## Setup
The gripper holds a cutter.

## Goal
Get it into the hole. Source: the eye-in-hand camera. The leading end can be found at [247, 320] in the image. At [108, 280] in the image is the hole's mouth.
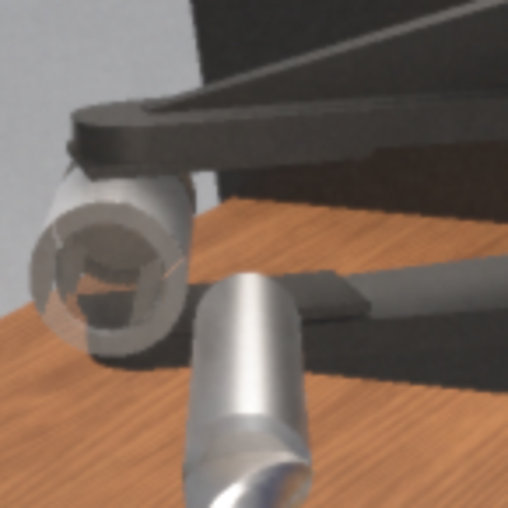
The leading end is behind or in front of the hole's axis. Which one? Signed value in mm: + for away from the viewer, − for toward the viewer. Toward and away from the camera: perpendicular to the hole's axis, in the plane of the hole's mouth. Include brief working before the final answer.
Leading end at [247, 320], hole at [108, 280]
Gap along the axis ≈ 4.5 mm
Pushed straight in, it lands at [247, 307]
Its miss has a component of 8.6 px away from the viewer
Scale that way ≈ 9.2 px/mm
Offset = 8.6 / 9.2 = 0.9 mm
Final answer: 0.9

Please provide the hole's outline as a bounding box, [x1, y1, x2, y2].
[54, 227, 161, 331]

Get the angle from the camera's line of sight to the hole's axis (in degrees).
17 degrees

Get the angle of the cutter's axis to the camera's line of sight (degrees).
18 degrees

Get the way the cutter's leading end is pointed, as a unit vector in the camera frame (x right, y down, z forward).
[-0.01, -0.45, 0.89]

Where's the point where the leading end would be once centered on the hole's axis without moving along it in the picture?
[105, 293]

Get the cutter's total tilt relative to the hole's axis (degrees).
0 degrees
